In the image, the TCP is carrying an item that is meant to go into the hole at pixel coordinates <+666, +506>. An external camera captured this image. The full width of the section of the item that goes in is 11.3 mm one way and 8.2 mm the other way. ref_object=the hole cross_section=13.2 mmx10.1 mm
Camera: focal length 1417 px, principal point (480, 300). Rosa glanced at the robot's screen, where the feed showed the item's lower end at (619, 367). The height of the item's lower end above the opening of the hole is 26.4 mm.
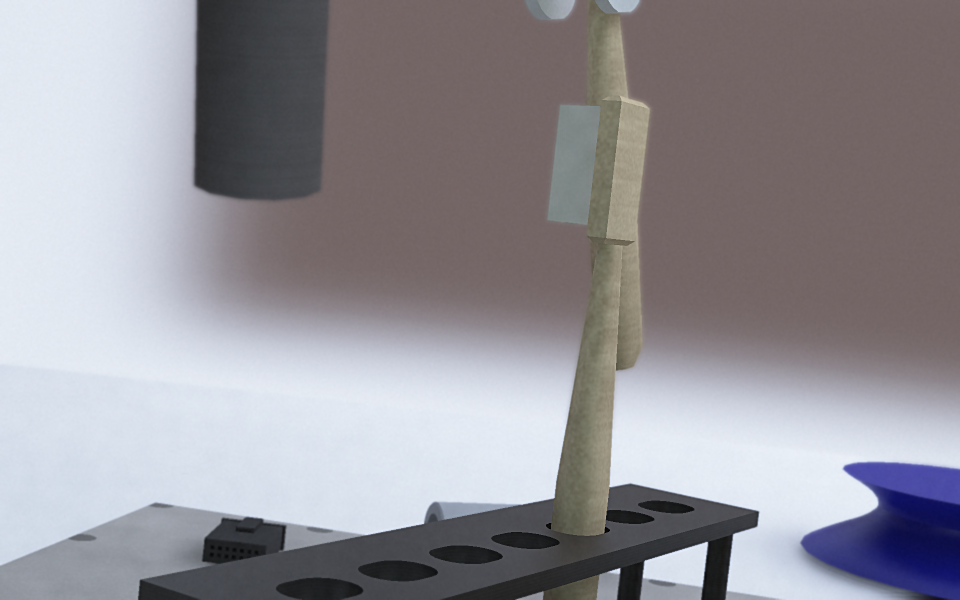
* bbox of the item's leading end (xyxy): [605, 364, 634, 370]
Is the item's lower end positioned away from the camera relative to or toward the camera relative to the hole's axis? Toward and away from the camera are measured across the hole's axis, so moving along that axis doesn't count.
away
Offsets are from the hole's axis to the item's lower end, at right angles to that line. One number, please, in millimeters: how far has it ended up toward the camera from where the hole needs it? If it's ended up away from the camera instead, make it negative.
-6.1 mm
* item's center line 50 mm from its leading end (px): (608, 124)
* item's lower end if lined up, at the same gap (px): (681, 377)
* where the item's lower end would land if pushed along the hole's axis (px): (605, 493)
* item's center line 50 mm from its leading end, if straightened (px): (647, 125)
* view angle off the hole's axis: 80 degrees
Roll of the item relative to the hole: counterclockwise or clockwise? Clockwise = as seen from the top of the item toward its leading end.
clockwise
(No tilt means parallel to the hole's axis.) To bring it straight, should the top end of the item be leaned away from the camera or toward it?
Lean it 6 degrees away from the camera.
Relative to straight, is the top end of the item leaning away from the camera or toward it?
It leans 6 degrees toward the camera.
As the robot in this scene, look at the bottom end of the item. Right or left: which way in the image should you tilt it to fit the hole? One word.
left
